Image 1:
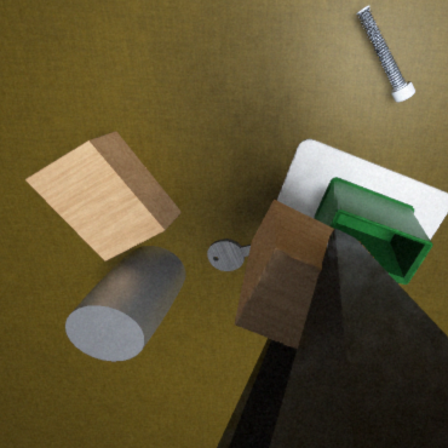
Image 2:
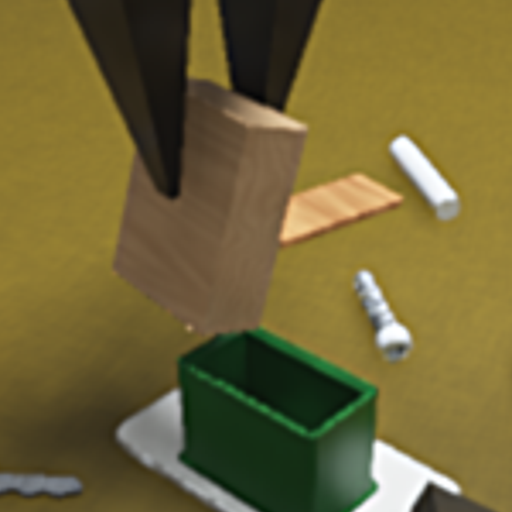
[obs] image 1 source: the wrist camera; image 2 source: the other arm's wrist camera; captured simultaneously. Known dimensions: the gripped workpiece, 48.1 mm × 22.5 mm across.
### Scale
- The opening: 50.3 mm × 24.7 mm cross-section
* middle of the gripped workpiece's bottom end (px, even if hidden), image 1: (307, 241)
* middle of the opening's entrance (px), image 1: (374, 249)
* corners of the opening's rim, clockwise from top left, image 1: (341, 215), (426, 246), (404, 280), (322, 252)
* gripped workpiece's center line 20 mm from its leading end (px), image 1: (313, 257)
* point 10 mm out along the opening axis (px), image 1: (378, 261)
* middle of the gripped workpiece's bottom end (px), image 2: (183, 299)
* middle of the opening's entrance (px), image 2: (275, 373)
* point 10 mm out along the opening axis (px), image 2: (275, 345)
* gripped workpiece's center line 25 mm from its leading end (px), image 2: (199, 225)
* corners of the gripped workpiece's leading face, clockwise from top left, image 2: (113, 271), (168, 268), (256, 329), (200, 336)
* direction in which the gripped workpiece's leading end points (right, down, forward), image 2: [-0.26, 0.90, 0.35]
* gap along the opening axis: 11 mm
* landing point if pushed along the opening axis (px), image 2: (185, 328)
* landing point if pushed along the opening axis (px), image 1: (308, 229)

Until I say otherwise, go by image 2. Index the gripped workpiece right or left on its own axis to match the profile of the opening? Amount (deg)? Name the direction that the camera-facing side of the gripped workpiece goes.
8° right

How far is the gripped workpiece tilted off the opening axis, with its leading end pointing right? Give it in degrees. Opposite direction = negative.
-15

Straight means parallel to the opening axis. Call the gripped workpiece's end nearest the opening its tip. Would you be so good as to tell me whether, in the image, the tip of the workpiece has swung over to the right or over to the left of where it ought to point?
It has swung 15° over to the left.

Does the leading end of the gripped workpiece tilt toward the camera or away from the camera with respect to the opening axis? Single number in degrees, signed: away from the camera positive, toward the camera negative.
-10

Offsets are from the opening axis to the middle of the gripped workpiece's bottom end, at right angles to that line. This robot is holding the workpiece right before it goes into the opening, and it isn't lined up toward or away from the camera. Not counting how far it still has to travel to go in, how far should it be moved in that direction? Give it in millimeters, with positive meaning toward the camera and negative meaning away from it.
+27 mm

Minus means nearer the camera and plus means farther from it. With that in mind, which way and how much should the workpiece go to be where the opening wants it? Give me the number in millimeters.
-27 mm

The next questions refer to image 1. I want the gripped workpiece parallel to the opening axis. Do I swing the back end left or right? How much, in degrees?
11° left

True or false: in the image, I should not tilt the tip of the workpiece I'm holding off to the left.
True

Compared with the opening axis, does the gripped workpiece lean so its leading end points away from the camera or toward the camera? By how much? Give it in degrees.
14° away

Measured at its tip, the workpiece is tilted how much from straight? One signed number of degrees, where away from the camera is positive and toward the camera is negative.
+14°
